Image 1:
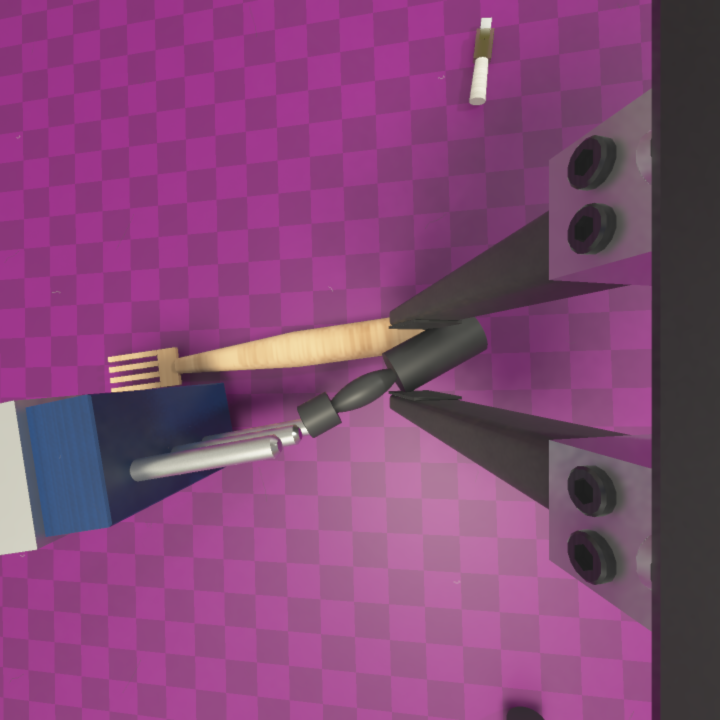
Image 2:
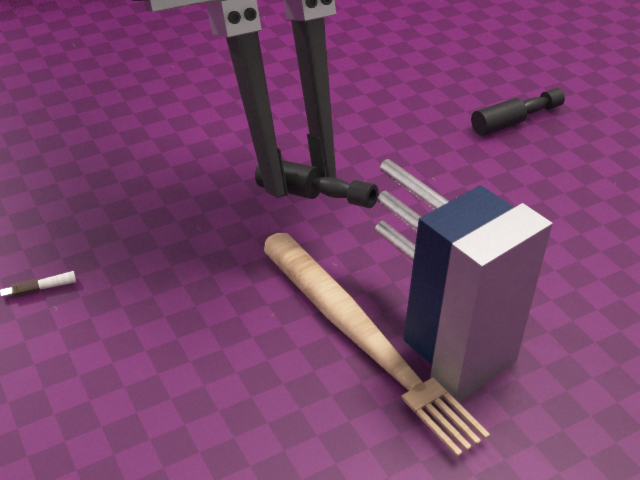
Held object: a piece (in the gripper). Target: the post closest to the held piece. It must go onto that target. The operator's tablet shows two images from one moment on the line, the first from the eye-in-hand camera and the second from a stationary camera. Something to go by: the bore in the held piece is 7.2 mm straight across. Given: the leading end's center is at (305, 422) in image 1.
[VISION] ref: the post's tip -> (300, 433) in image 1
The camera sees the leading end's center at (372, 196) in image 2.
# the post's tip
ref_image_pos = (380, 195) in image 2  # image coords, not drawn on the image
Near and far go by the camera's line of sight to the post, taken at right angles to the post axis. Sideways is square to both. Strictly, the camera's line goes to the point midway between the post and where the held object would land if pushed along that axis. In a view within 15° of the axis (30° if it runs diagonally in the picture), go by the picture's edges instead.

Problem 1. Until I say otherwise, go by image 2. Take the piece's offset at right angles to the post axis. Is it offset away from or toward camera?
Toward
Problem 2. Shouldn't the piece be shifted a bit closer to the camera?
No
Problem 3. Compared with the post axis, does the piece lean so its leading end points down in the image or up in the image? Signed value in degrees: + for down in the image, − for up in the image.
-21
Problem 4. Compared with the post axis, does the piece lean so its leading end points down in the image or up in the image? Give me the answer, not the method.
up
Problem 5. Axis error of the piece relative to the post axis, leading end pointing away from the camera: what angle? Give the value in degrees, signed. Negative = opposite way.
+3
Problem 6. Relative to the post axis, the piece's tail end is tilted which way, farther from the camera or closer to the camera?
closer
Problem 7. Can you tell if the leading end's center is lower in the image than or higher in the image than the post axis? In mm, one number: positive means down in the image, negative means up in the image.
+2.8
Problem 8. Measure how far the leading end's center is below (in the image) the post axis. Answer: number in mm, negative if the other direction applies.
+2.8
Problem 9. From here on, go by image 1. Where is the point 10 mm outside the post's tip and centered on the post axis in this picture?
(328, 428)
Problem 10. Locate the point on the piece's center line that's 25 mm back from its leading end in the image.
(369, 387)
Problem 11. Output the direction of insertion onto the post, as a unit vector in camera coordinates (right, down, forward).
[-0.97, 0.20, 0.15]
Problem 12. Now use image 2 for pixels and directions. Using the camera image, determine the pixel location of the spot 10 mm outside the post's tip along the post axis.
(367, 185)
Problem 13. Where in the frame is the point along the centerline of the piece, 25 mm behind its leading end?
(330, 186)
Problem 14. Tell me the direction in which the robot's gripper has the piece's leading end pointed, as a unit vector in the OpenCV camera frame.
[0.82, 0.21, -0.53]
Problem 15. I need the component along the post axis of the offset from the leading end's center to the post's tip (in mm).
2.3
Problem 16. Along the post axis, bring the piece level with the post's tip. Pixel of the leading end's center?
(375, 198)
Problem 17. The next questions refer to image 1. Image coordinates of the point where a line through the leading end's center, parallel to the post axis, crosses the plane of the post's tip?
(298, 423)
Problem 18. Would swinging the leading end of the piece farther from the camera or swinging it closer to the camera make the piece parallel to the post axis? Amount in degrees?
11° farther
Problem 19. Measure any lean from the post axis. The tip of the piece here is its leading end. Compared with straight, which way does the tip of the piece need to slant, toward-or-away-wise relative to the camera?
Away from the camera
